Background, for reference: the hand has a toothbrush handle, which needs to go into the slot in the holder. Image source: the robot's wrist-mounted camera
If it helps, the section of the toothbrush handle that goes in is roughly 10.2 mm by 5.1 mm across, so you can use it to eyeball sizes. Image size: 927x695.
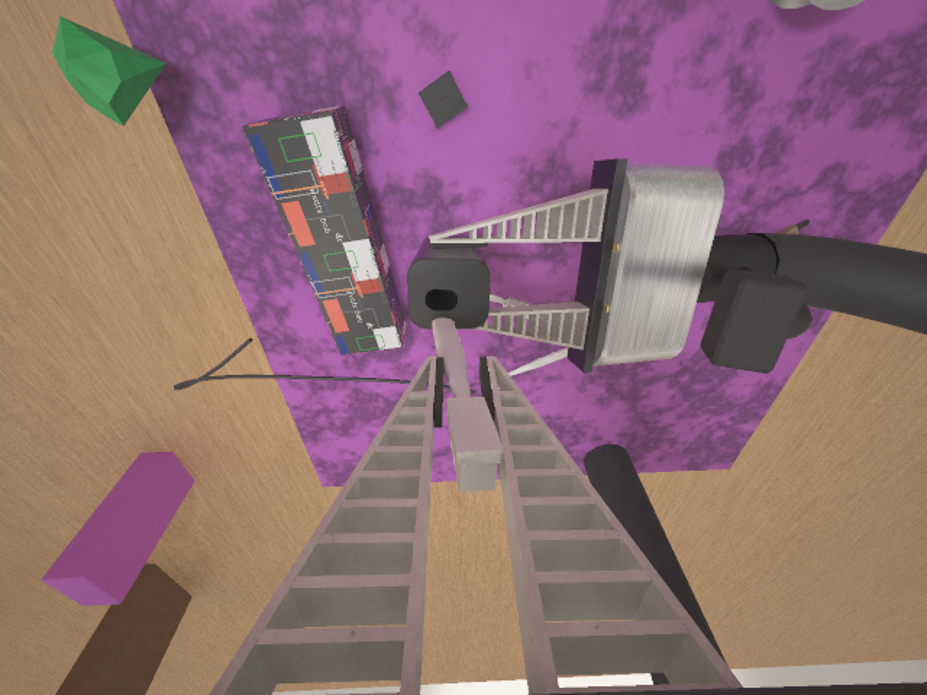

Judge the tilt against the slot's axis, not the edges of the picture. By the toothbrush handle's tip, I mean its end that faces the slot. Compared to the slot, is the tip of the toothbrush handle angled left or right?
Left.
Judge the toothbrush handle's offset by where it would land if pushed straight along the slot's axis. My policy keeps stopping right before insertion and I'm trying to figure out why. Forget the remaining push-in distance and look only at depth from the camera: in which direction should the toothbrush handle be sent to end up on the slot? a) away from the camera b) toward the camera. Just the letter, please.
b
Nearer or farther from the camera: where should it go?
nearer
